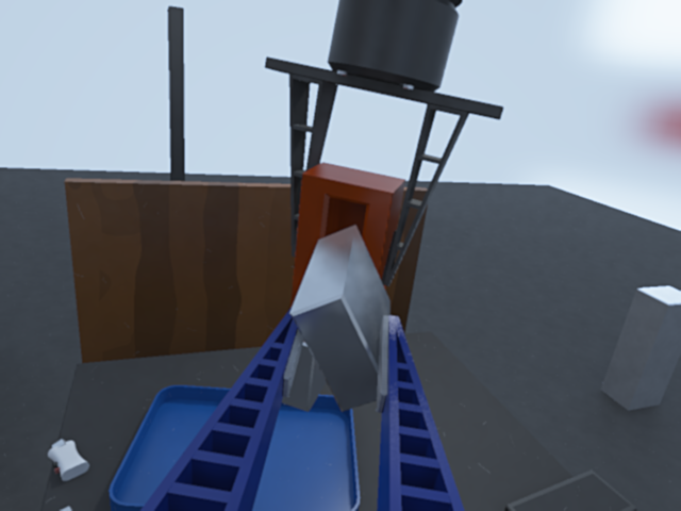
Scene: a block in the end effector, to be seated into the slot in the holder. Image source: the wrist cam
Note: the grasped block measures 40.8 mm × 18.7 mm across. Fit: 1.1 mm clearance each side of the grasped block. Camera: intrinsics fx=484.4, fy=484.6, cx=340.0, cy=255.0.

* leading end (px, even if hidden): (355, 269)
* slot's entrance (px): (341, 239)
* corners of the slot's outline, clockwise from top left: (327, 197), (365, 206), (354, 279), (319, 270)
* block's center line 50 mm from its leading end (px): (347, 319)
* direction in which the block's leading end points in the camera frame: [0.08, -0.35, 0.93]
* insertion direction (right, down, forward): [0.33, -0.36, 0.87]
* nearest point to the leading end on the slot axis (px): (320, 261)
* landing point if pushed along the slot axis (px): (373, 246)
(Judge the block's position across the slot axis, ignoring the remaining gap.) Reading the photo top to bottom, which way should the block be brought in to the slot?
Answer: Toward the top
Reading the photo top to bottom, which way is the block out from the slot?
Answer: Toward the bottom
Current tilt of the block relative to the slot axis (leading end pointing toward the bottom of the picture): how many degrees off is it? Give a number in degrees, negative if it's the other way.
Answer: +2.2
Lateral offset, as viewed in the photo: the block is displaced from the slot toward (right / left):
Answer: Right
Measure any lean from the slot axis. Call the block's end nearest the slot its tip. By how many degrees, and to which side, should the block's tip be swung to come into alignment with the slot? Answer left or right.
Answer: 14.4 degrees, right
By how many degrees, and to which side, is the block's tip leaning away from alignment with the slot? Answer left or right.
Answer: 14.4 degrees, left
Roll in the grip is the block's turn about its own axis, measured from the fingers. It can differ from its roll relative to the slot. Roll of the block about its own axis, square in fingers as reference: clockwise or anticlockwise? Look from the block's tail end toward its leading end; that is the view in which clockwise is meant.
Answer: anticlockwise
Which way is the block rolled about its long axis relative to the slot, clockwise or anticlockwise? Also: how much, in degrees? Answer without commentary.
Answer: anticlockwise, 31.9°
